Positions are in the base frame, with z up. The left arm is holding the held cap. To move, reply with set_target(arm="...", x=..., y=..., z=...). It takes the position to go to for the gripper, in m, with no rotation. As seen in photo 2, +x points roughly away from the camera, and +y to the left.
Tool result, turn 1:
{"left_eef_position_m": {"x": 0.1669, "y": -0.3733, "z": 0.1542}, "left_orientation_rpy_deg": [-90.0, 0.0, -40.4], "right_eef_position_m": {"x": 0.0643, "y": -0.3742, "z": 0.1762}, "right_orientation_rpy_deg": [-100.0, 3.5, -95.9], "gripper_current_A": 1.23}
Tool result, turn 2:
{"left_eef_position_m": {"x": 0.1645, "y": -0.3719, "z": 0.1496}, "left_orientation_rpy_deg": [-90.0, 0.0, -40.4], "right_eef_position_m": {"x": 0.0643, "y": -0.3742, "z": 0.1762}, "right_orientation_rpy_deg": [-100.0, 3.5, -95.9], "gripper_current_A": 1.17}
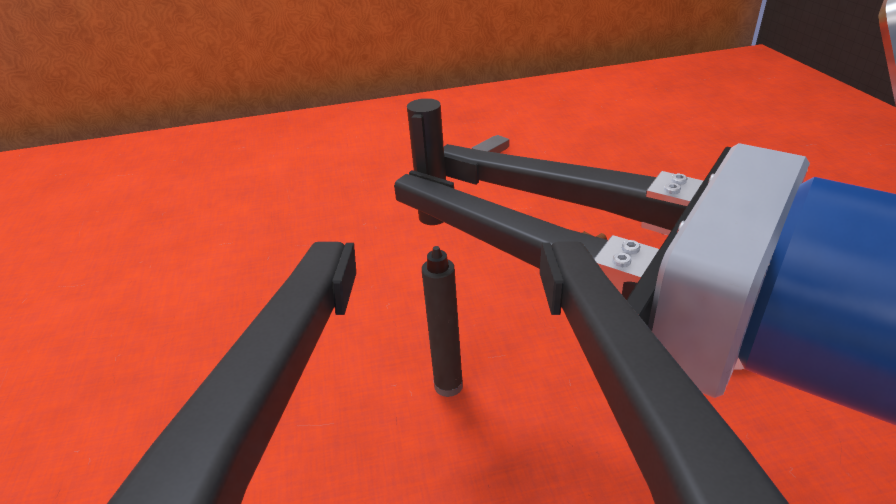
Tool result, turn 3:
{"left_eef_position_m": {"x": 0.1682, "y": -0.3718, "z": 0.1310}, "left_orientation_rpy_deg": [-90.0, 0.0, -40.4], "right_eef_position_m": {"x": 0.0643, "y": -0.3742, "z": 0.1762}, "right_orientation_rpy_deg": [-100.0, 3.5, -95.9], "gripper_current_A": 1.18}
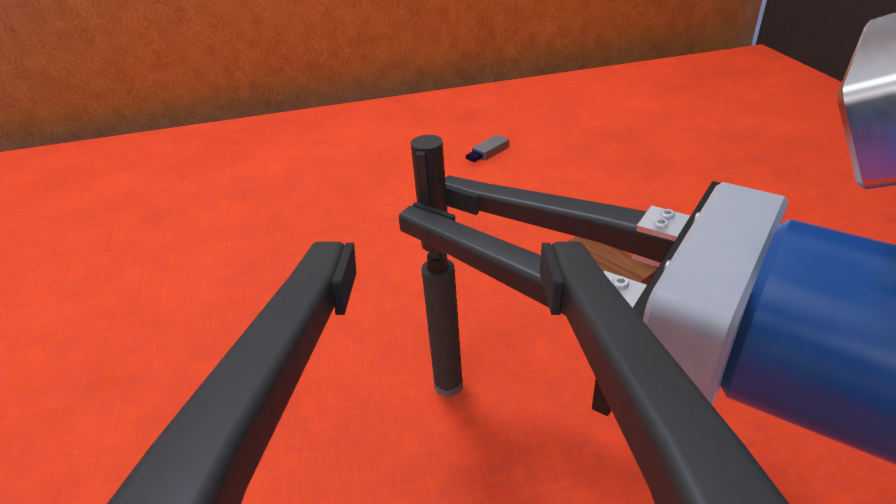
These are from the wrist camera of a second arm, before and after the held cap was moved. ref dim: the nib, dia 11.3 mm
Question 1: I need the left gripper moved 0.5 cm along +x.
set_target(arm="left", x=0.1732, y=-0.3718, z=0.1310)
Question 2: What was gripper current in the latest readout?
1.18 A
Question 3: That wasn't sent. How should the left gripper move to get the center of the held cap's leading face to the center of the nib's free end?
set_target(arm="left", x=0.1682, y=-0.3718, z=0.1288)
